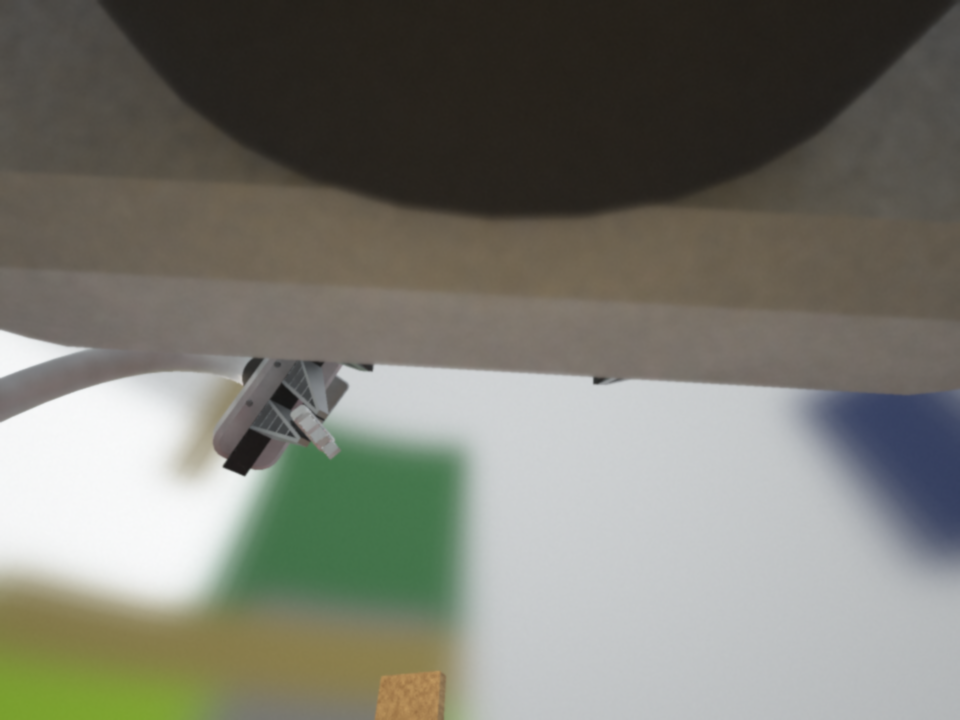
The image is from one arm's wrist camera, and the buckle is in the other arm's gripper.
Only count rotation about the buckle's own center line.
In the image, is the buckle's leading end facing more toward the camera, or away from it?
Toward
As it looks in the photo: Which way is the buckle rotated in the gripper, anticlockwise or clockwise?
Clockwise
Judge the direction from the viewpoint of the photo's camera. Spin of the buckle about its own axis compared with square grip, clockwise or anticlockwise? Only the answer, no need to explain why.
Clockwise
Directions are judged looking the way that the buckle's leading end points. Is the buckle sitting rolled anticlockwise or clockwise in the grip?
Anticlockwise
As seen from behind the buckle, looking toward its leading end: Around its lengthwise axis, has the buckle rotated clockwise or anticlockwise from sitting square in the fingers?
Anticlockwise
